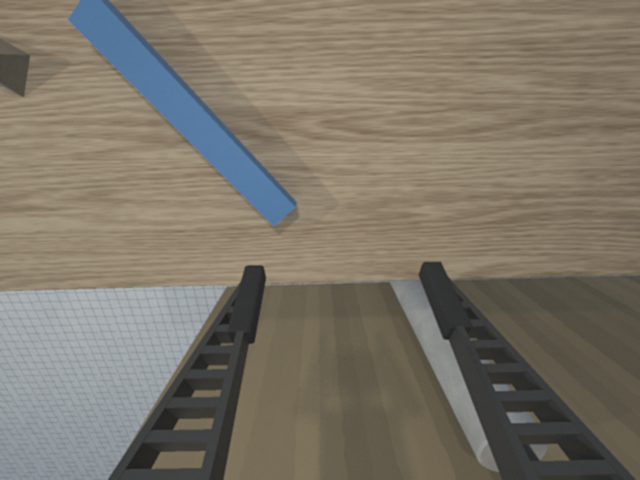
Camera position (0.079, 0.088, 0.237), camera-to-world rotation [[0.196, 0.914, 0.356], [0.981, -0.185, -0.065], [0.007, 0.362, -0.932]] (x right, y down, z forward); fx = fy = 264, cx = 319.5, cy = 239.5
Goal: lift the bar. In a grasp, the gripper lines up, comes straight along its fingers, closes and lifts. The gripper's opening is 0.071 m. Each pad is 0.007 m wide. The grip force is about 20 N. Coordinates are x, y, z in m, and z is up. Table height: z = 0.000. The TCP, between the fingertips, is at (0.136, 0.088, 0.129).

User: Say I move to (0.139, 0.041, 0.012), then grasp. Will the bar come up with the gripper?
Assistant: No

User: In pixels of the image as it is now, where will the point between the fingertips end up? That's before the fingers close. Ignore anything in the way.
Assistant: (279, 220)

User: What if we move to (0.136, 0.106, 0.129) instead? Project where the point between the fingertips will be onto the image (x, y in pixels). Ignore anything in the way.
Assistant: (381, 262)

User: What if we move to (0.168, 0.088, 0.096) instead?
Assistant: (346, 289)

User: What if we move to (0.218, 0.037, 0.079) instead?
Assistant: (288, 345)

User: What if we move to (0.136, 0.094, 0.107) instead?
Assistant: (350, 248)
